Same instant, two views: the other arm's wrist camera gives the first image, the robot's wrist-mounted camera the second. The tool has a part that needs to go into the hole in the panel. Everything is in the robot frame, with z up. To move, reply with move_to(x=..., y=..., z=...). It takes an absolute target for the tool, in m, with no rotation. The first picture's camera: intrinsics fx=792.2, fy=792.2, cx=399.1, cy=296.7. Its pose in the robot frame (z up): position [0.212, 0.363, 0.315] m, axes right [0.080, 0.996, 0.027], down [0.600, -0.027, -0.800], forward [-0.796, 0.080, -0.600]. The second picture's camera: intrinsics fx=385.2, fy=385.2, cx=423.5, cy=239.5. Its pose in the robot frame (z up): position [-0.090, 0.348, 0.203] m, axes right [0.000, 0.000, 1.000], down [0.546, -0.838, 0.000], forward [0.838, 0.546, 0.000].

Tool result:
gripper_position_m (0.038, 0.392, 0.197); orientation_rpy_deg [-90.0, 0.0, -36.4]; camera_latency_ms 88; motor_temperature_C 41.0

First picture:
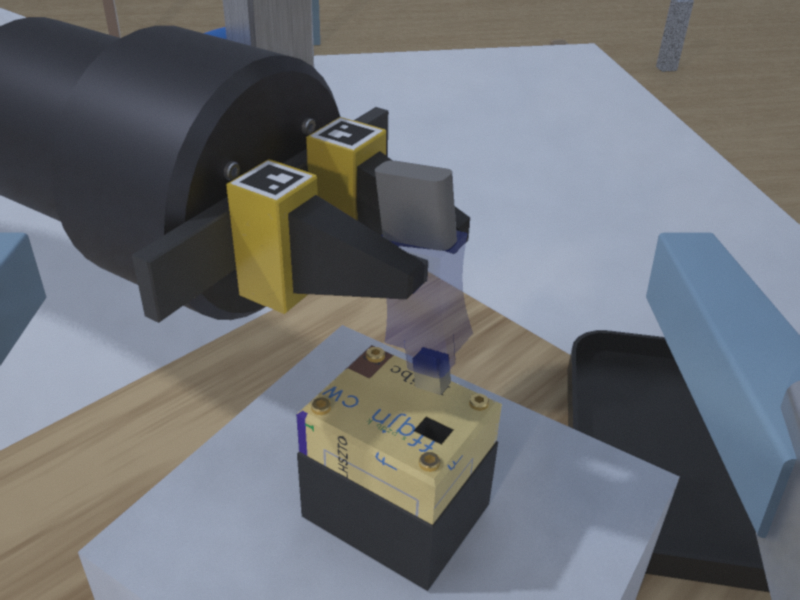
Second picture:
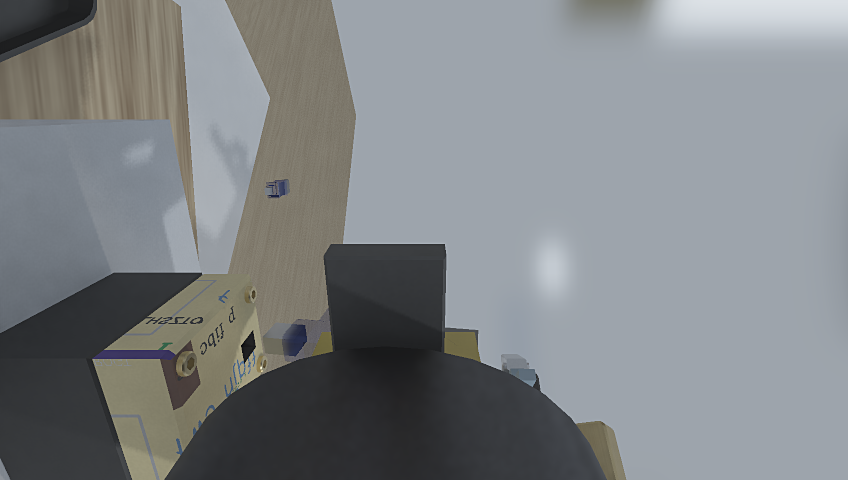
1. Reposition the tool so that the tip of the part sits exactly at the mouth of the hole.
move_to(x=0.046, y=0.392, z=0.187)
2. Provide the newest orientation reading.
[-90.0, 0.0, -36.4]
